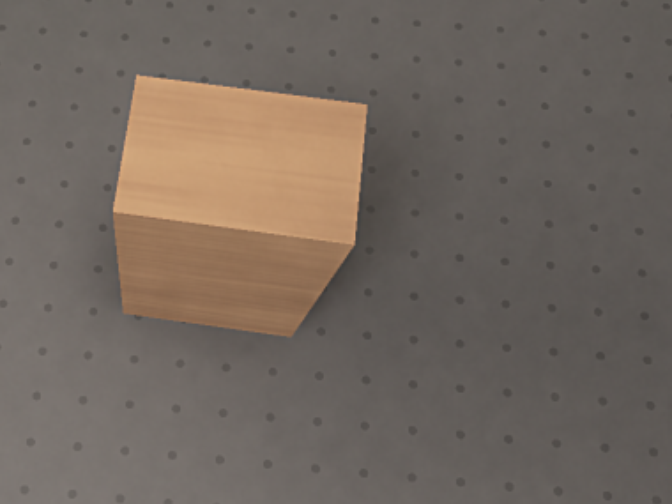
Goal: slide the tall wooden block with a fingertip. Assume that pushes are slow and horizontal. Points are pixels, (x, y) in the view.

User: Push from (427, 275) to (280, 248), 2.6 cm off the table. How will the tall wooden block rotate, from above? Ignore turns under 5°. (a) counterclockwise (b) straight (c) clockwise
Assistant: b
